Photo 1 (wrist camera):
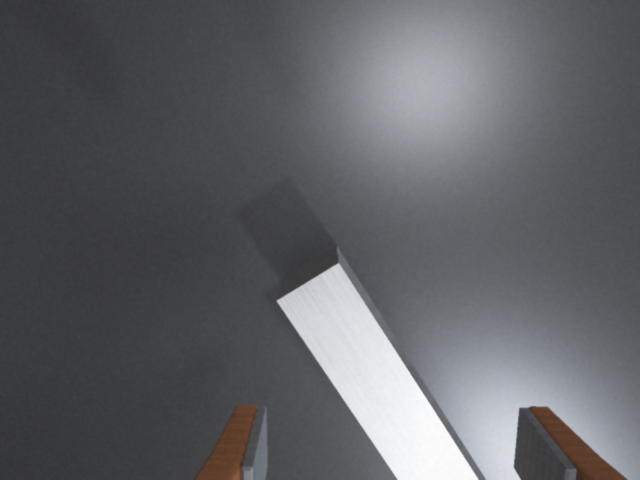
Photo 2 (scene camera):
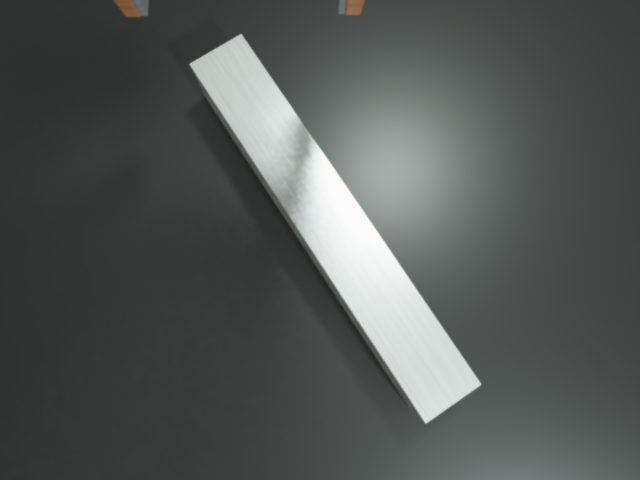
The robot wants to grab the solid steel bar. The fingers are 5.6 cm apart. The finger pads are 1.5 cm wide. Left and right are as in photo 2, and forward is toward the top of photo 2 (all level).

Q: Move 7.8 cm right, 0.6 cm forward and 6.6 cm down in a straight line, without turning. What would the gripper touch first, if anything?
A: Nothing
